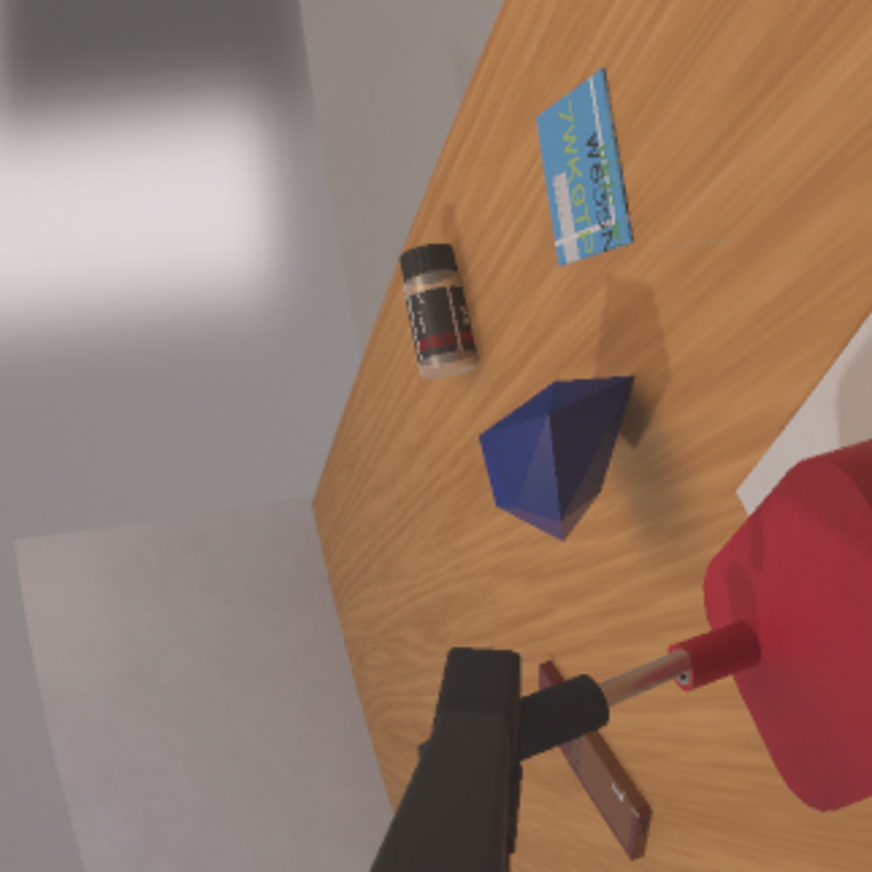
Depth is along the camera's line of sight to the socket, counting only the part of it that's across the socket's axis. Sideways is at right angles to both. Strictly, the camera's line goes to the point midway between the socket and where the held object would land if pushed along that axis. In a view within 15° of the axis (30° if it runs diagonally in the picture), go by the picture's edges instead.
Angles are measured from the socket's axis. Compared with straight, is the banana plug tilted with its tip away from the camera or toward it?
It's tilted with its tip away from the camera.

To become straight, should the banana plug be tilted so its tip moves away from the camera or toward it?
It should be tilted so its tip moves toward the camera.

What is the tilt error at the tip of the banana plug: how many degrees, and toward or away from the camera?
6.5° away from the camera

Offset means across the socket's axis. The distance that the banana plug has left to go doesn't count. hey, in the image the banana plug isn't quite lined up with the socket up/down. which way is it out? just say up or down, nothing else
up

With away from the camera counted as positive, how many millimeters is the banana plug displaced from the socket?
-6.9 mm

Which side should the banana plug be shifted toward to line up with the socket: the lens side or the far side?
the far side

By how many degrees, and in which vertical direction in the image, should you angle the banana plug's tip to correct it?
4.3° down

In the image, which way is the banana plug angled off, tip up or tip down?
Tip up

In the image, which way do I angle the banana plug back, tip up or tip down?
Tip down
